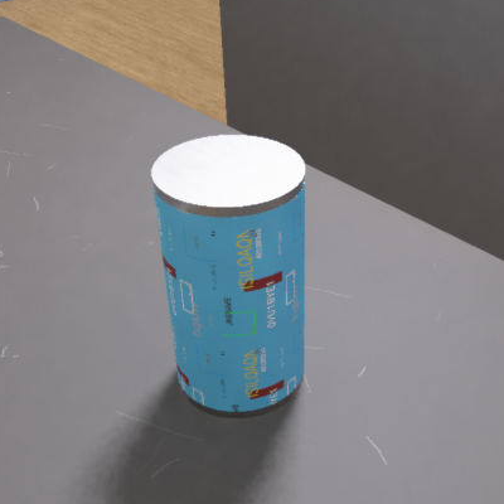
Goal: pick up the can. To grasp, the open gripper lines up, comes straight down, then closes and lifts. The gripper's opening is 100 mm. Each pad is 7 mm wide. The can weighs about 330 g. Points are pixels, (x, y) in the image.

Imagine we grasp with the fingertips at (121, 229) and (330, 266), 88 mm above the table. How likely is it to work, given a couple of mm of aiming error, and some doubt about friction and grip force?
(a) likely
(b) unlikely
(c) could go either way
c
